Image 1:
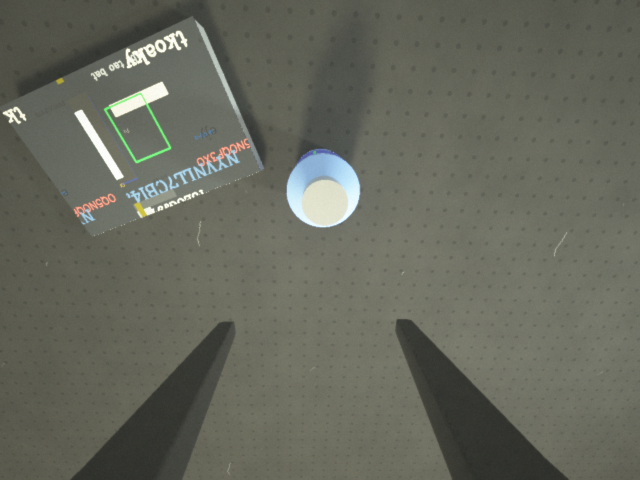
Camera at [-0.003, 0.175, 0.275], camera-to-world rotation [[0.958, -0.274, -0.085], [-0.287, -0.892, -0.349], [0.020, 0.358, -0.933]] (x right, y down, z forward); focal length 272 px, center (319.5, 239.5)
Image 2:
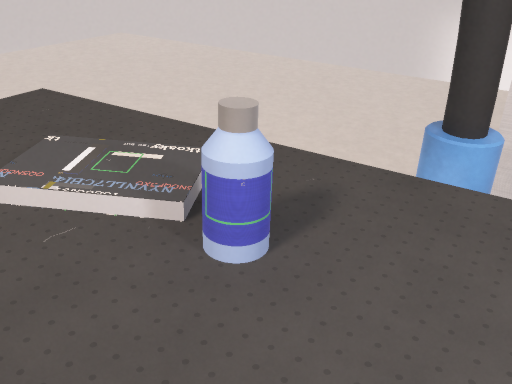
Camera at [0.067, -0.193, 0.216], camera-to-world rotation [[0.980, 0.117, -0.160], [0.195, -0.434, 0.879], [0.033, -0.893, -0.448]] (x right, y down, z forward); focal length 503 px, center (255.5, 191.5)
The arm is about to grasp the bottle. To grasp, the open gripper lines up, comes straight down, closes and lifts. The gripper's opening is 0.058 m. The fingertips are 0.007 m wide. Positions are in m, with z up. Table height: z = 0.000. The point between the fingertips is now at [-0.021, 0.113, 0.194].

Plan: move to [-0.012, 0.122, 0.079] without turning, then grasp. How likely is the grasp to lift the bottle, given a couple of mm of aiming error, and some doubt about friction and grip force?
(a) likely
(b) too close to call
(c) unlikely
b

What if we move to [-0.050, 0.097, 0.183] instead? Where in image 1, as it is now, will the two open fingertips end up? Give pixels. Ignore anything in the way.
[194, 357] and [330, 355]

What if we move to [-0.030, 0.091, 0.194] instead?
[236, 377] and [384, 374]

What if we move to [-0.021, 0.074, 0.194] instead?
[272, 401] and [413, 398]

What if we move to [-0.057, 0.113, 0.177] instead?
[167, 321] and [302, 320]
